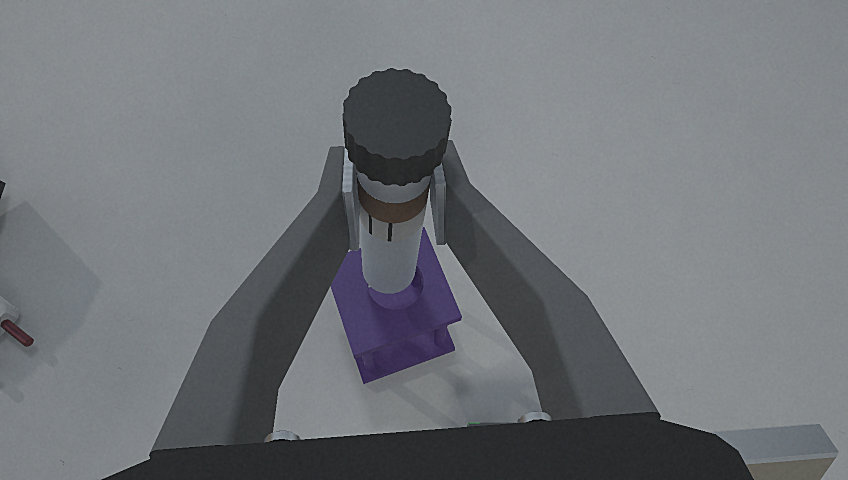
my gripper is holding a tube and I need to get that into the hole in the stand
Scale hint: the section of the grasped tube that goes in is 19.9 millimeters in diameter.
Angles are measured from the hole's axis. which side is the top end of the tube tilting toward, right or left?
right
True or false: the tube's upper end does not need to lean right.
true
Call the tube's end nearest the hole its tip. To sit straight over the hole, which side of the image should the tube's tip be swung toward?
Right
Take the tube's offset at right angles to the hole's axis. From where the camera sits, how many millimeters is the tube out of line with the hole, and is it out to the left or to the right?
2.1 mm, to the left
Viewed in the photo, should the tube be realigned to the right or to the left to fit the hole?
Right
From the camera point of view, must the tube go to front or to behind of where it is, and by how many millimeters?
To front, 1.0 mm
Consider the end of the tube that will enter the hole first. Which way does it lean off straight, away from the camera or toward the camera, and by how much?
Away from the camera, 2°
